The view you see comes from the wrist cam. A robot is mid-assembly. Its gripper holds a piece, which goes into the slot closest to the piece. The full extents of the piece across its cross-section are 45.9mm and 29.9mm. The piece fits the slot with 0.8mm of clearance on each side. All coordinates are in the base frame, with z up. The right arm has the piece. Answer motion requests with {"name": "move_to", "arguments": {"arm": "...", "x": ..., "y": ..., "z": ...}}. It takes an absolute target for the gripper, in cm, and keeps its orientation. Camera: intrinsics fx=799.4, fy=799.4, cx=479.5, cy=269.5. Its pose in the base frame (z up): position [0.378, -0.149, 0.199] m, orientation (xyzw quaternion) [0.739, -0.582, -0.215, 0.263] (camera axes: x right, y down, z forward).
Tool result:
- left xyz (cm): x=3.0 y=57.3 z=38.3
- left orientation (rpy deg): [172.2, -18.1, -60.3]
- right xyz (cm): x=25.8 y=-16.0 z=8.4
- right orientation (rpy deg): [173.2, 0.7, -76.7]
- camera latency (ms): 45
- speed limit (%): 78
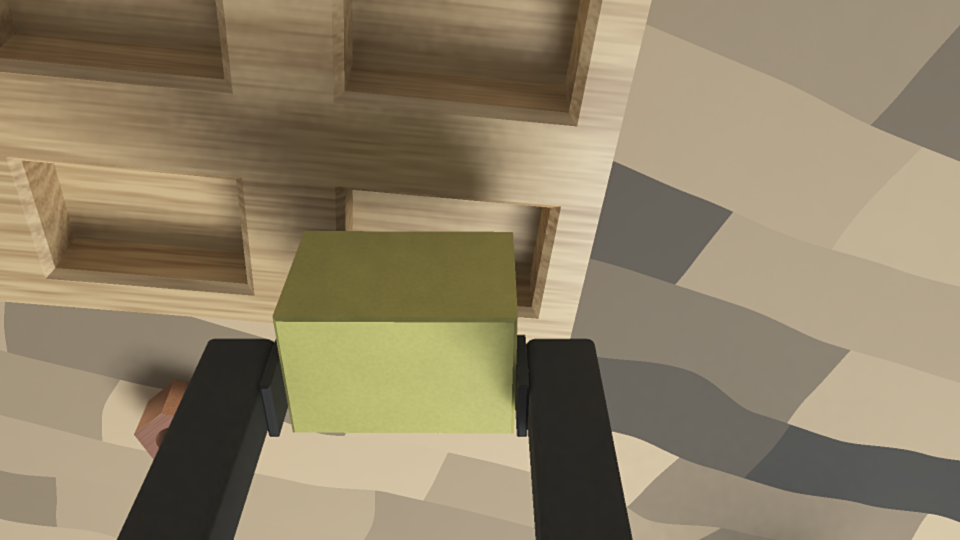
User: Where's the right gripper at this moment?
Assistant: x=25.8 y=-16.0 z=8.4

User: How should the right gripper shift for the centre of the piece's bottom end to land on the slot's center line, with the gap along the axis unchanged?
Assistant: {"name": "move_to", "arguments": {"arm": "right", "x": 26.0, "y": -16.7, "z": 8.4}}

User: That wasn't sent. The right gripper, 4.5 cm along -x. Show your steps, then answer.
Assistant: Now at x=25.8 y=-16.0 z=8.4
Move by x=-4.5 y=0.0 z=0.0
x: 25.8 - 4.5 = 21.3
y: -16.0 + 0.0 = -16.0
z: 8.4 + 0.0 = 8.4
Answer: {"name": "move_to", "arguments": {"arm": "right", "x": 21.3, "y": -16.0, "z": 8.4}}
